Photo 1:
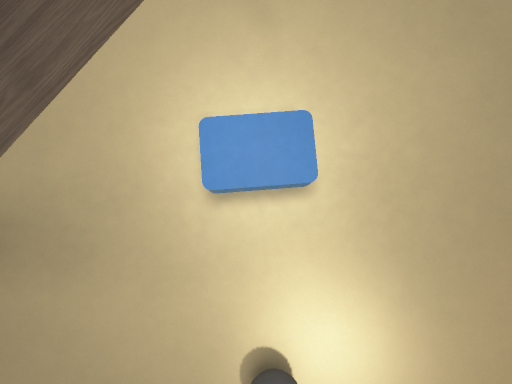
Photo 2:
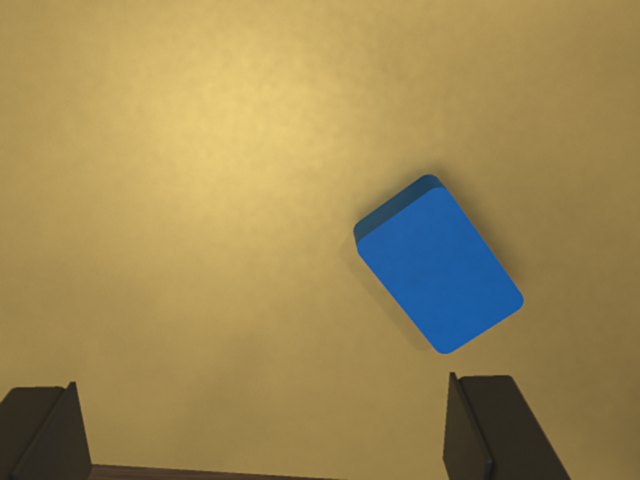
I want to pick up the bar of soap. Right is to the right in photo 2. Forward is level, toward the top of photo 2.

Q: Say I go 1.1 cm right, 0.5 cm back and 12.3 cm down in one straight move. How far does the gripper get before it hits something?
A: All the way
